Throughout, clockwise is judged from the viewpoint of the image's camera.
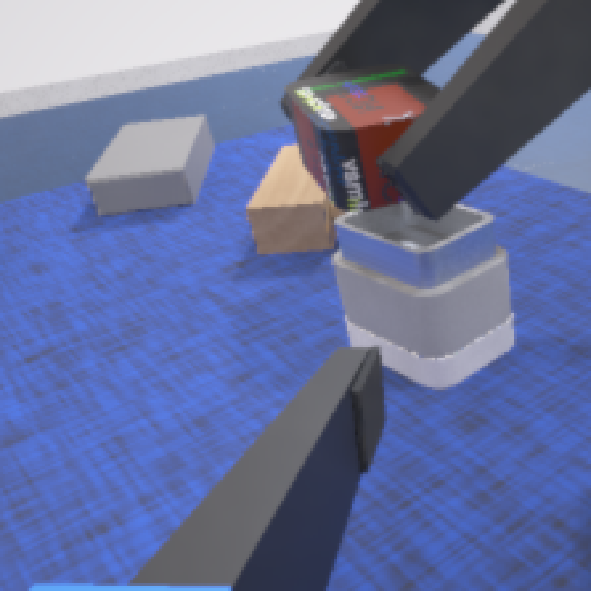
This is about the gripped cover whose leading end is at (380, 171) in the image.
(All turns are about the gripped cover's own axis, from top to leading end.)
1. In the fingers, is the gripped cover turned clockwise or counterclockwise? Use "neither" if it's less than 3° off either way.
Clockwise
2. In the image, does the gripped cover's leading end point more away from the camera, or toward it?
Away
